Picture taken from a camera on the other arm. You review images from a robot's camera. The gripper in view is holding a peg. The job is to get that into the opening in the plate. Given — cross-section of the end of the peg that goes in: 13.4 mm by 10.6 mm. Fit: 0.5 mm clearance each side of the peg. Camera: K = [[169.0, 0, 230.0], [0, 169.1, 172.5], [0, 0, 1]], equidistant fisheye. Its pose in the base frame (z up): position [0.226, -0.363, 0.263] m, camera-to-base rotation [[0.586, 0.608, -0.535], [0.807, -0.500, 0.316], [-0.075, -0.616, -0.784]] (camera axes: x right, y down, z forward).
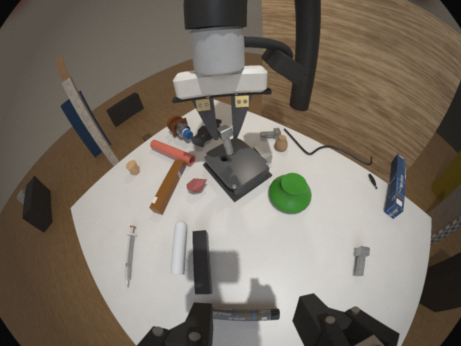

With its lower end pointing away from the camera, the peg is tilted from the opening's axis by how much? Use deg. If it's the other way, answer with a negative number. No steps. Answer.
-12
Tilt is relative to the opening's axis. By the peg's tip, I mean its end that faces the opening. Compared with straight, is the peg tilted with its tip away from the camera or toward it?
It's tilted with its tip toward the camera.
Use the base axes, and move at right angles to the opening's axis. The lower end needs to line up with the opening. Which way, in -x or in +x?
-x
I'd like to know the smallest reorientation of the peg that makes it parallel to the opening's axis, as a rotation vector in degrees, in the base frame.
[-1, 15, 0]
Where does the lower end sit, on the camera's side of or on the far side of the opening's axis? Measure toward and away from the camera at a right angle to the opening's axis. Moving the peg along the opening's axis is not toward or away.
camera's side
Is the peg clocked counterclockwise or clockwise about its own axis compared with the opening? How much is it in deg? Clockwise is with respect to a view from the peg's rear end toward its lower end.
Can't tell exactly from this view: somewhere between 13° clockwise and 29° counterclockwise. A closer look or another angle would help.
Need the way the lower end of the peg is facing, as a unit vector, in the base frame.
[0.26, 0.02, -0.97]
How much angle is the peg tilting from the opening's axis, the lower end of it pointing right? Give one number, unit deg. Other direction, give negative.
8
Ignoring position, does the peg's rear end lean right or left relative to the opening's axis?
left
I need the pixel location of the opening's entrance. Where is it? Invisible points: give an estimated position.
(224, 158)
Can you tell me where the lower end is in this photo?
(230, 152)
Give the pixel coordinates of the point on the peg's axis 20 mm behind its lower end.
(227, 142)
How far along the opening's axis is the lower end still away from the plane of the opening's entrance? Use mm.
Unclear from this far: about 0 to 28 mm. A closer look would help.
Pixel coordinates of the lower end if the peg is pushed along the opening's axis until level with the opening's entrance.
(231, 162)
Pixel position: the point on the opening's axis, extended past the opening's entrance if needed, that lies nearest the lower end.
(223, 149)
